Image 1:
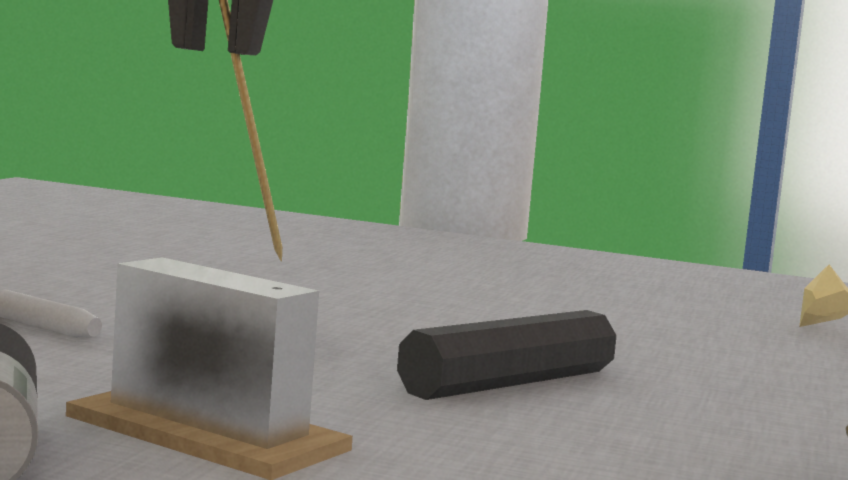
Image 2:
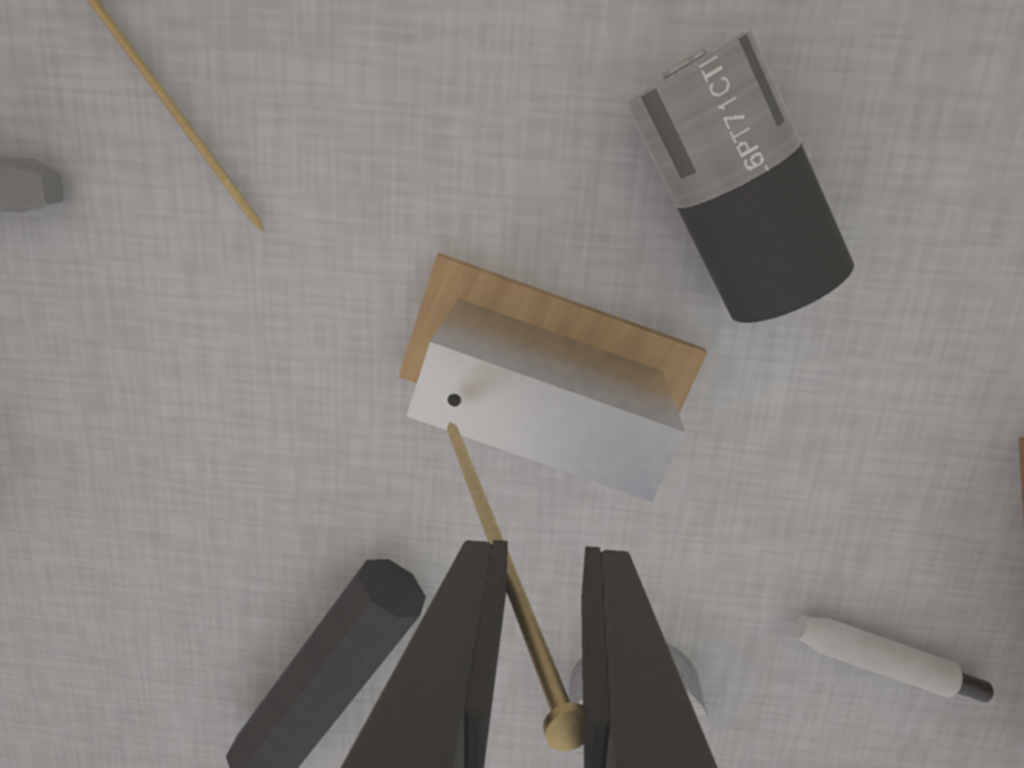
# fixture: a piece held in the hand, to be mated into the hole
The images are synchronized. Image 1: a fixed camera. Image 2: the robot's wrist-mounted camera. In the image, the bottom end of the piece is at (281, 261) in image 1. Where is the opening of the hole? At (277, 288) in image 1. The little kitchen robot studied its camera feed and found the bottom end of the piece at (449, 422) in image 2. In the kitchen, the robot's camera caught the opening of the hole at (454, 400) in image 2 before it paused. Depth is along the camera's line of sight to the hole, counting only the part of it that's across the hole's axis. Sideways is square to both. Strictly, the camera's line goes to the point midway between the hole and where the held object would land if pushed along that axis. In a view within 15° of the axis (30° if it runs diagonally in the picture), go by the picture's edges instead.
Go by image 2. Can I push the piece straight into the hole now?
No. Swing the piece's tail end 16° left and 7° farther from the camera, pivoting on its tip. Move the piece 0.8 mm left and 1.9 mm closer to the camera. Then guide it straight in.
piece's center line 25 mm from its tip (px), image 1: (258, 158)
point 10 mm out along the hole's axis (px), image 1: (279, 246)
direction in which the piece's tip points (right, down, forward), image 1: [0.21, 0.97, 0.09]
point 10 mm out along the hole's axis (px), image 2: (445, 420)
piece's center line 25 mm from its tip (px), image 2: (473, 484)
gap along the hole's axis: 6.2 mm
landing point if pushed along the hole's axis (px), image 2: (454, 410)
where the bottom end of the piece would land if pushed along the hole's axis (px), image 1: (279, 286)

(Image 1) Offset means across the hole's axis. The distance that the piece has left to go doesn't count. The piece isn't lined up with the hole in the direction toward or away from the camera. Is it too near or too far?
Too far

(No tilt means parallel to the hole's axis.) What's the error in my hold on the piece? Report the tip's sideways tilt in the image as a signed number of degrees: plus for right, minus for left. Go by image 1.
16°

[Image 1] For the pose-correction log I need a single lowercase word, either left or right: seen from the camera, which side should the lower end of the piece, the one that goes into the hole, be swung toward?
left
